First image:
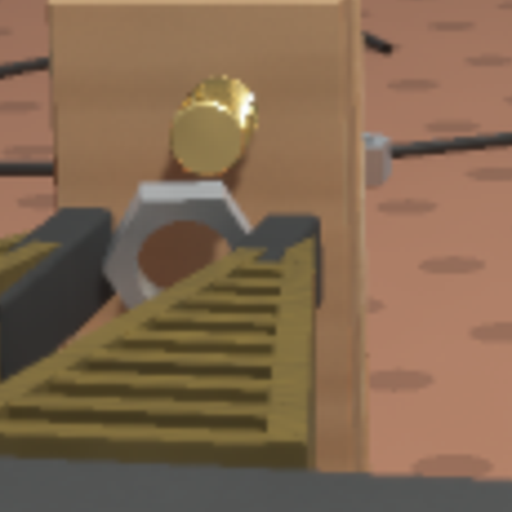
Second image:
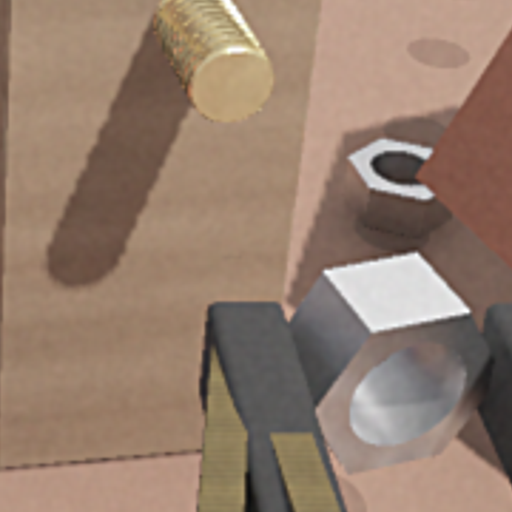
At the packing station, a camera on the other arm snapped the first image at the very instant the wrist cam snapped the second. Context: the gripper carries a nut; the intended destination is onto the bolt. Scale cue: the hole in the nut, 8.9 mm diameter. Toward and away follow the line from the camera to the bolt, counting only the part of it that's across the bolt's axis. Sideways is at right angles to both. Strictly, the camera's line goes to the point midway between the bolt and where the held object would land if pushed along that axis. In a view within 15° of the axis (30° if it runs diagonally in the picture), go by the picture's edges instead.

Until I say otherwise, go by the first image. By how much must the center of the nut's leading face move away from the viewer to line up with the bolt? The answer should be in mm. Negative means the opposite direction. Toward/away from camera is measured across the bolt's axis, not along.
-3
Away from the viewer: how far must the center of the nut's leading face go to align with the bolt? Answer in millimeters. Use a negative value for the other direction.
-3
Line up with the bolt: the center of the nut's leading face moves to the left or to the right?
Left
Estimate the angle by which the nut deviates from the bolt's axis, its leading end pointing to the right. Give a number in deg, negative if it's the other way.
-8
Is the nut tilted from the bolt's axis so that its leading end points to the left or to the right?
Left
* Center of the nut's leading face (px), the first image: [183, 248]
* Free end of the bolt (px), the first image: [206, 139]
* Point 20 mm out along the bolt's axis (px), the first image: [179, 186]
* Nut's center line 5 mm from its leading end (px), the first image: [184, 262]
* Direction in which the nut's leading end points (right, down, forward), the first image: [-0.11, -0.22, 0.97]
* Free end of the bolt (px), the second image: [232, 86]
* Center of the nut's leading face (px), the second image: [356, 330]
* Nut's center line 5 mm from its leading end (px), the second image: [394, 377]
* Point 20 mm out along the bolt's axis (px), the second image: [311, 224]
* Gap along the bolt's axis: 27 mm
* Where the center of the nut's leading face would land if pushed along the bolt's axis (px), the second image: [241, 125]
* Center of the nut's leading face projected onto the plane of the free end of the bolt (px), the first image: [219, 179]
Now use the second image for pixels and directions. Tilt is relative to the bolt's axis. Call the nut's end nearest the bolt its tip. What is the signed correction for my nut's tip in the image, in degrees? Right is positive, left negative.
7°
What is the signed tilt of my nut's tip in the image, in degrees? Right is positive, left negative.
-7°
